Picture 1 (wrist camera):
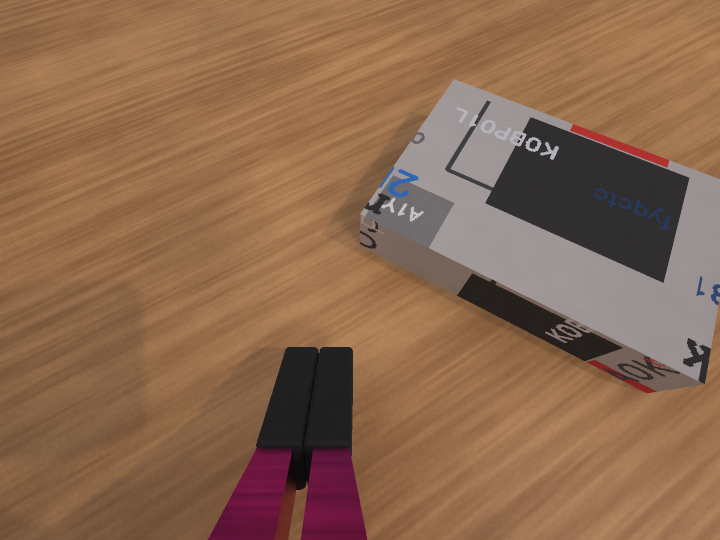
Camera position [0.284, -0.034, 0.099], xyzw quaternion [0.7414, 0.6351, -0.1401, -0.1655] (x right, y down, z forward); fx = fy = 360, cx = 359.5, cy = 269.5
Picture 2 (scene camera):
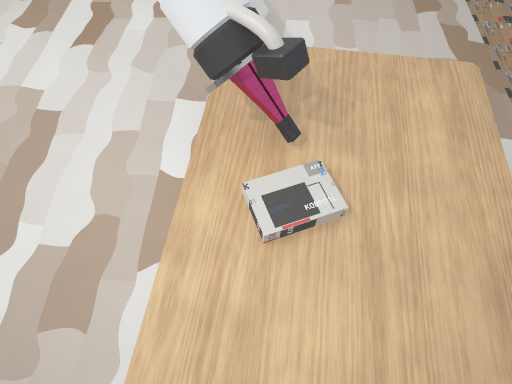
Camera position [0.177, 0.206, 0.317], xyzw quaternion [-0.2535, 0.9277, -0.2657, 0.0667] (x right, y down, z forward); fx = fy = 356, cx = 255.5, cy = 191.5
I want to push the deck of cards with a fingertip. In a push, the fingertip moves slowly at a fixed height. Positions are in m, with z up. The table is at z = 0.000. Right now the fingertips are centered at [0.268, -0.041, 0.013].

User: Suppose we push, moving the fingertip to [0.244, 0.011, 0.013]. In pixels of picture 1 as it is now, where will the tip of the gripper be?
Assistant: [501, 249]

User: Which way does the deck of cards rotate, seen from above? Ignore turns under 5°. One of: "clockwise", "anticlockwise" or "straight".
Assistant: straight

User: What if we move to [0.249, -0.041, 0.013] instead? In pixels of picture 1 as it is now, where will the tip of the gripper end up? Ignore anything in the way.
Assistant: [312, 292]
